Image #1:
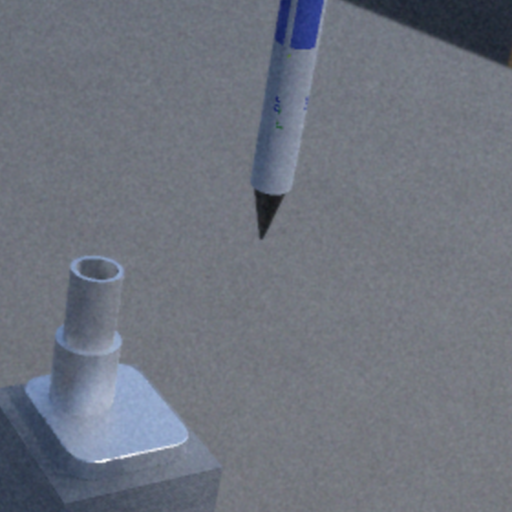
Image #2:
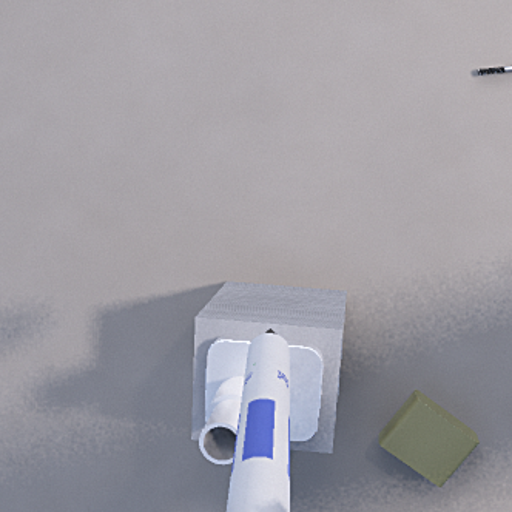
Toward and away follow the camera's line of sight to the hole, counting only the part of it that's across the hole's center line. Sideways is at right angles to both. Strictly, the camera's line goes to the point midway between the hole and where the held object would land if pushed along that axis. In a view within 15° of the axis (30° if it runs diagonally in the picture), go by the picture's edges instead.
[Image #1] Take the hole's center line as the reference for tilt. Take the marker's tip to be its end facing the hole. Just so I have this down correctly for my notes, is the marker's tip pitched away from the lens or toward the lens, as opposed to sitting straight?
Away
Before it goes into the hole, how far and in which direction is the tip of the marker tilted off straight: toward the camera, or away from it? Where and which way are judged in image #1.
7° away from the camera
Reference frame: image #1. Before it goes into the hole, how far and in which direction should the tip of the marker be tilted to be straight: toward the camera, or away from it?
7° toward the camera
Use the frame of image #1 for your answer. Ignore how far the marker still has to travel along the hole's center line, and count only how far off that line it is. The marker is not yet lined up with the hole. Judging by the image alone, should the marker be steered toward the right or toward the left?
Toward the left
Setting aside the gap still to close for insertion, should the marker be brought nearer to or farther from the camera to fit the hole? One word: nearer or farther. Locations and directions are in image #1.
nearer
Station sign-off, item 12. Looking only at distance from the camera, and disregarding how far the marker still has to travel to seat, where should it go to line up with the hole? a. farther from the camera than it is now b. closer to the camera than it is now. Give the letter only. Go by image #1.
b
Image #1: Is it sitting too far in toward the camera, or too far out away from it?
Too far out away from it
